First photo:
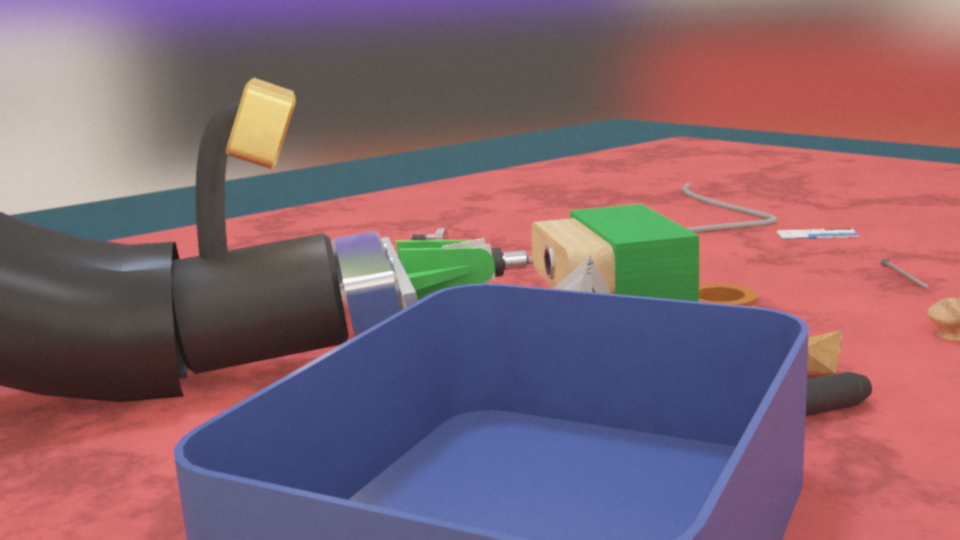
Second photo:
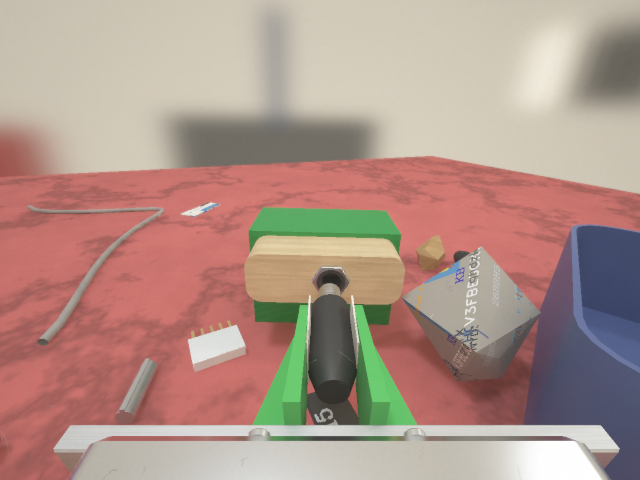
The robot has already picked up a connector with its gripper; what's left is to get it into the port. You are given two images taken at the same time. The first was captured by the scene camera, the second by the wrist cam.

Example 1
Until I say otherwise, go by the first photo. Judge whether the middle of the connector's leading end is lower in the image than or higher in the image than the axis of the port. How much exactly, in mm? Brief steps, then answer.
Tip at (527, 259), port at (547, 261)
Gap along the axis ≈ 10.7 mm
Pushed straight in, it lands at (547, 257)
Its miss has a component of 4.6 px toward the top of the picture
Scale that way ≈ 1.91 px/mm
Offset = 4.6 / 1.91 = 2.4 mm
Answer: Higher, 2.4 mm
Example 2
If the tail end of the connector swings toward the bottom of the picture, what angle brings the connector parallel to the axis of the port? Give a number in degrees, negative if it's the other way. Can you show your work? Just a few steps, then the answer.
Tip at (527, 259)
10 mm back along its center line: (508, 261)
If it were straight, that would be at (508, 261)
The difference has a component of 0.0 px toward the bottom of the picture
At about 1.93 px/mm, that's 0.0 / 1.93 = 0.0 mm
Its tail end leans asin(0.0 / 10) = 0° that way
Answer: 0
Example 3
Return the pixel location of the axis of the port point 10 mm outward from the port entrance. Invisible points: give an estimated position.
(529, 263)
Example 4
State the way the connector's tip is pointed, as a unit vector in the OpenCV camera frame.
[0.98, -0.10, 0.17]
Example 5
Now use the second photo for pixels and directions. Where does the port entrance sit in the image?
(330, 282)
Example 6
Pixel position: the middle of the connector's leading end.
(329, 290)
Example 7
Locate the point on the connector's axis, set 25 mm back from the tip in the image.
(330, 327)
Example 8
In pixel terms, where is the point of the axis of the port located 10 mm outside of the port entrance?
(331, 294)
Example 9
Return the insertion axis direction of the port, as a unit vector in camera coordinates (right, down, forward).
[0.00, -0.39, 0.92]
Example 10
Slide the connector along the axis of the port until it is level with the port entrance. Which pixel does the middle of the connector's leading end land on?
(328, 278)
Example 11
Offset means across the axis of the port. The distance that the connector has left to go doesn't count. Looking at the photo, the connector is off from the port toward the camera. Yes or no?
Yes
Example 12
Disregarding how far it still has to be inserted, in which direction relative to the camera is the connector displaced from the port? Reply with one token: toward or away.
toward
